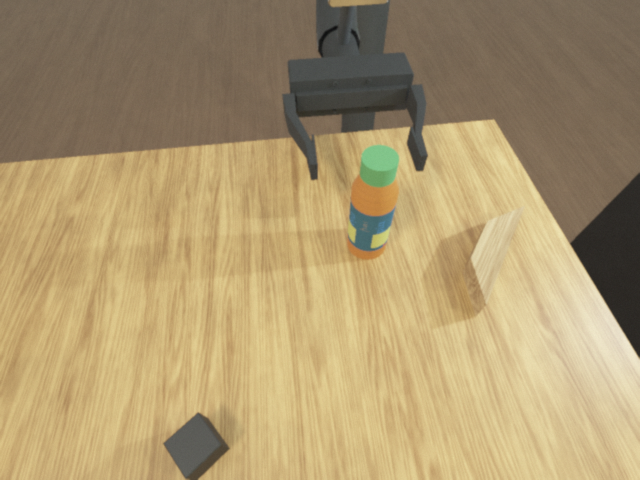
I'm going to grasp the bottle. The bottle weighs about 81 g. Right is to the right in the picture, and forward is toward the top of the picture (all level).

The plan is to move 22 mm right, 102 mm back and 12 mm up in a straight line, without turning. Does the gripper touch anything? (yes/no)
no
